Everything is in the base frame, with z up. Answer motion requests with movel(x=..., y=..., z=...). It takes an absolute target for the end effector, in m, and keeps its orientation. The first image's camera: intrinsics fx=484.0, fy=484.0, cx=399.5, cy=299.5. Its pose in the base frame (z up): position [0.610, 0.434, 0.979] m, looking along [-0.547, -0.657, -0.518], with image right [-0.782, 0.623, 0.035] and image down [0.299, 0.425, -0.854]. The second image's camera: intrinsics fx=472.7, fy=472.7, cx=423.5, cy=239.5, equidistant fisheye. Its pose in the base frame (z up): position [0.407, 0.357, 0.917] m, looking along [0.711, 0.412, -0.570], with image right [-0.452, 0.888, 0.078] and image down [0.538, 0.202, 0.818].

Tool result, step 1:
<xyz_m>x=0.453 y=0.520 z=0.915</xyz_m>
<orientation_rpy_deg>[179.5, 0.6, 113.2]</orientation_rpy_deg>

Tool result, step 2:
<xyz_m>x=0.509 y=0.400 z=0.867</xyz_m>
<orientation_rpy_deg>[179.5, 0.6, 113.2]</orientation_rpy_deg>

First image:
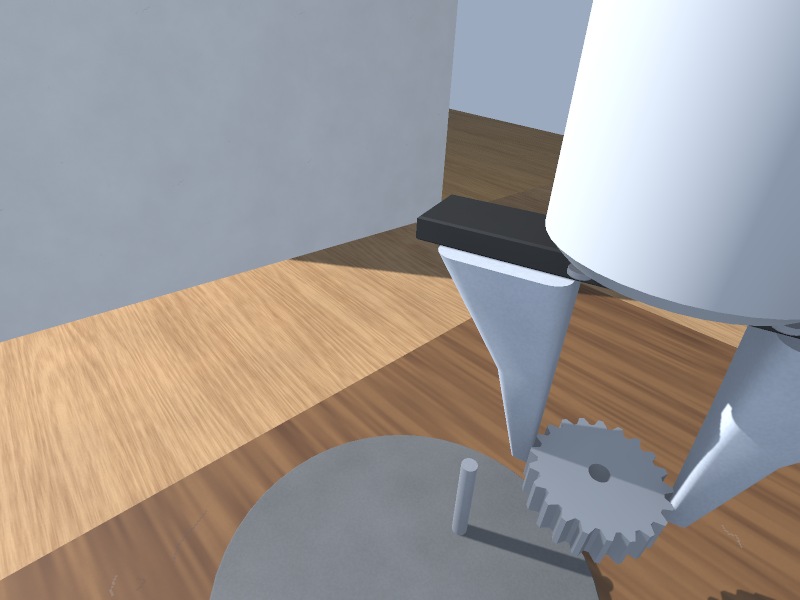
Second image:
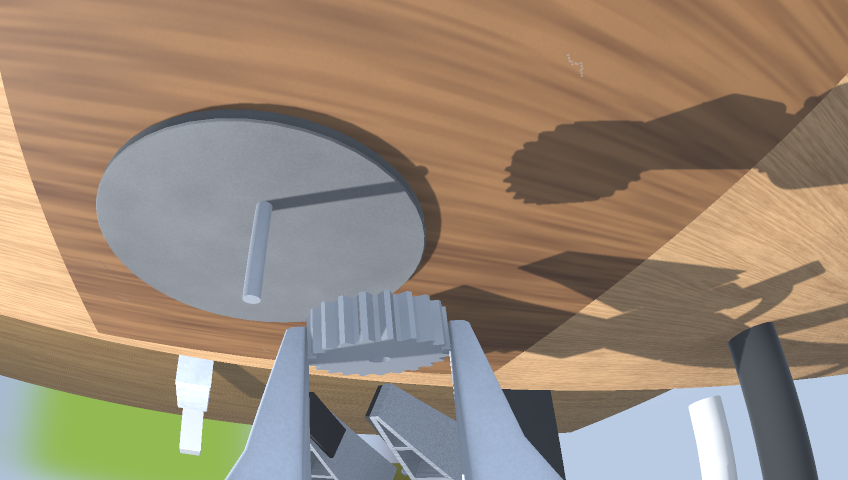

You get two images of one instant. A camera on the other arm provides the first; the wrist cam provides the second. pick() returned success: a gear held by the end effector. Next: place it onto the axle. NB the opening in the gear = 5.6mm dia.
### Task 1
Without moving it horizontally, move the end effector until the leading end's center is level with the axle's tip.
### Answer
movel(x=0.509, y=0.400, z=0.860)
